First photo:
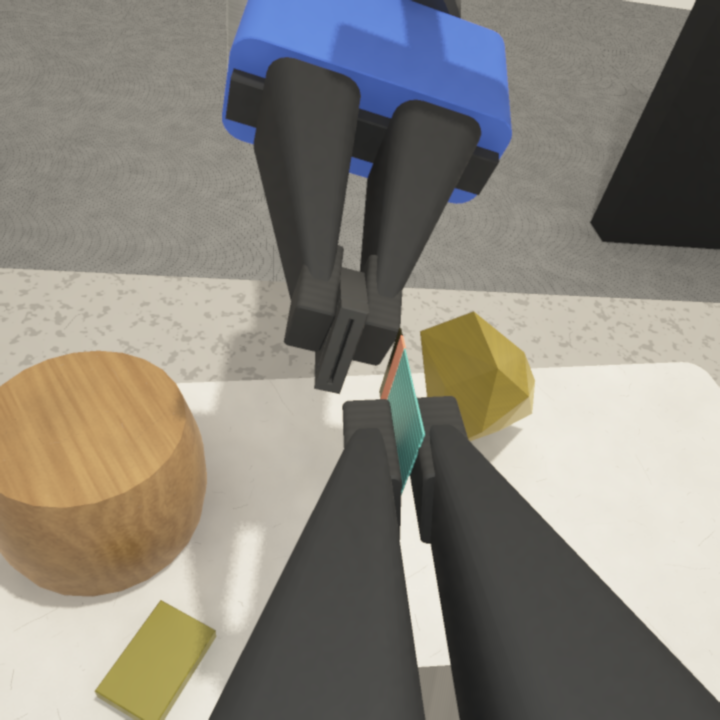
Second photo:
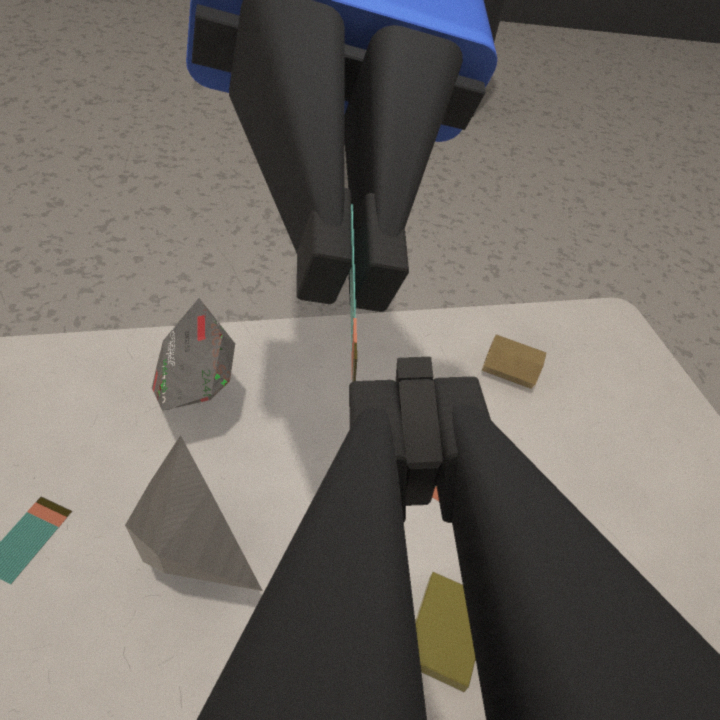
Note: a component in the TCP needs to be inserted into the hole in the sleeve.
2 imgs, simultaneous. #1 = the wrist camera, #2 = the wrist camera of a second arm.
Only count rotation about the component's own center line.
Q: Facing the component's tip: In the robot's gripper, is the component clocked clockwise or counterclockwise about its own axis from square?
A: Counterclockwise
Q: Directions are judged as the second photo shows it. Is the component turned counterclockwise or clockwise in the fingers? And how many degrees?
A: 15° counterclockwise
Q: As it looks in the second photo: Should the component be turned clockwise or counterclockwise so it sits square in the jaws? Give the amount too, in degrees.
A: 15° clockwise
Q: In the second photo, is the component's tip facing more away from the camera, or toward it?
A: Toward
